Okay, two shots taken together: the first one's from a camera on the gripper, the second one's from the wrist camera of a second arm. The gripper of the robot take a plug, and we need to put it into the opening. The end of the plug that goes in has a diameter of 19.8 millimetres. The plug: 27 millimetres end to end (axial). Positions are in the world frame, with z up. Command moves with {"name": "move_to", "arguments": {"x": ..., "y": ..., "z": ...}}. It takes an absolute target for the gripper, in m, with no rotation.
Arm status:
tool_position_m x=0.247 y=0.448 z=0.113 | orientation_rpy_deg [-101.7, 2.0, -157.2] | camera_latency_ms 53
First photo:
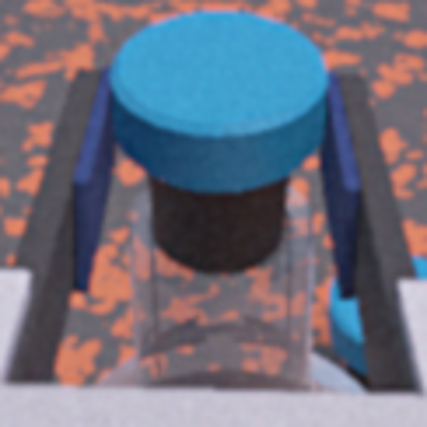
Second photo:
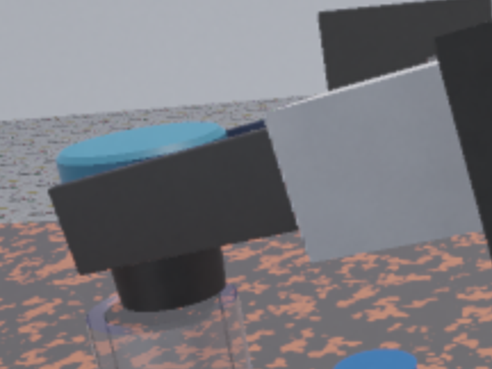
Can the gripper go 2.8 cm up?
{"name": "move_to", "arguments": {"x": 0.247, "y": 0.448, "z": 0.141}}
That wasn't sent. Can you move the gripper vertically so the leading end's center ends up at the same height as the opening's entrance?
{"name": "move_to", "arguments": {"x": 0.247, "y": 0.448, "z": 0.111}}
